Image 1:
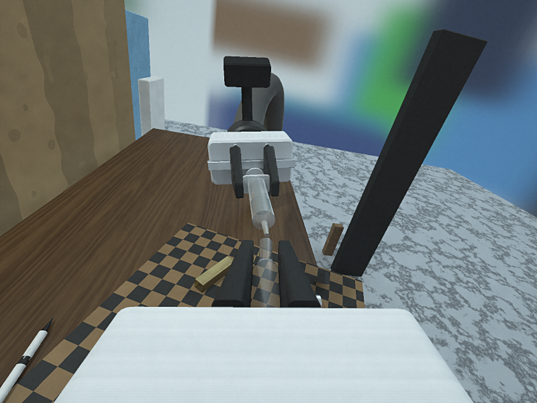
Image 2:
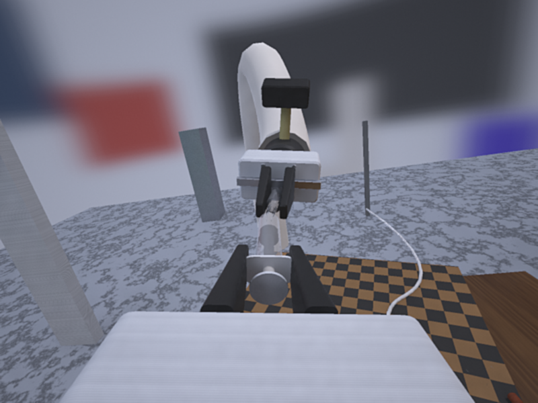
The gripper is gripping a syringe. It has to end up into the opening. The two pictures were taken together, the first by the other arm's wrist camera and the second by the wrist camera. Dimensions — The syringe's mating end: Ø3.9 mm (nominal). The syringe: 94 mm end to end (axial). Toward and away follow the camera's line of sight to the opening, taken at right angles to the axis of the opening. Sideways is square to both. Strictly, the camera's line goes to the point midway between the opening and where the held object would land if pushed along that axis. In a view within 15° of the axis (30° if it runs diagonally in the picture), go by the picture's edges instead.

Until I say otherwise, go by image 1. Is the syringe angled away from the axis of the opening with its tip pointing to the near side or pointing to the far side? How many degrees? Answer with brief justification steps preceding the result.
Tip at [266, 235]
50 mm back along its center line: [259, 198]
If it were straight, that would be at [266, 193]
The difference has a component of 4.4 px to the far side
At about 1.03 px/mm, that's 4.4 / 1.03 = 4.3 mm
Its rear end leans asin(4.3 / 50) = 5° that way, so its tip points to the near side
=> Near side, 5 degrees
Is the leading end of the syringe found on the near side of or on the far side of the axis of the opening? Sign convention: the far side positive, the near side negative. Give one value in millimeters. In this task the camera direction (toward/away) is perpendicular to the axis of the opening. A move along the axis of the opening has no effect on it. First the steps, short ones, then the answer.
Image 1: tip at [266, 235], opening at [265, 242]
Image 2: tip at [269, 213], opening at [270, 213]
Let g be the gap along the axis, d the offset away from image 1's camera, and s the offset to the right in image 1
s ≈ 0.7 mm
In image 1 it looks 4.4 mm out along the axis: 0.69 g - 0.72 d = 4.4
In image 2 it looks 0.5 mm out along the axis: 0.34 g + 0.9 d + 0.29 s = 0.5
Solving: g = 4.8 mm, d = -1.5 mm
=> -1.5
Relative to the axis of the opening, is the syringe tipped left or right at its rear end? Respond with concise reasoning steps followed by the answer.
Tip at [266, 235]
50 mm back along its center line: [259, 198]
If it were straight, that would be at [266, 193]
The difference has a component of 7.8 px left
At about 1.23 px/mm, that's 7.8 / 1.23 = 6.3 mm
Its rear end leans asin(6.3 / 50) = 7° that way, so its tip points right
=> Left
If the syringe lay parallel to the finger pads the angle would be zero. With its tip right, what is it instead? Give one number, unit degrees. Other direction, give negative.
0
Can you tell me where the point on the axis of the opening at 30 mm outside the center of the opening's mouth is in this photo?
[266, 213]
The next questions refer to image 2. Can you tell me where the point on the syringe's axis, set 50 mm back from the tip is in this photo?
[268, 243]
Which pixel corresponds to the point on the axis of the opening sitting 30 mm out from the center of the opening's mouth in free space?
[265, 225]
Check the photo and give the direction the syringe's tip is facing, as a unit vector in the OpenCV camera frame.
[0.00, -0.35, 0.93]
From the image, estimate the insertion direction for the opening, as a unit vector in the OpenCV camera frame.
[0.13, -0.27, 0.96]
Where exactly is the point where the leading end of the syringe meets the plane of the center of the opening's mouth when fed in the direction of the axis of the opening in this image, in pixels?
[269, 211]
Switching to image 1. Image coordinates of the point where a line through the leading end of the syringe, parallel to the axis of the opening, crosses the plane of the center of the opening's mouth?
[266, 240]
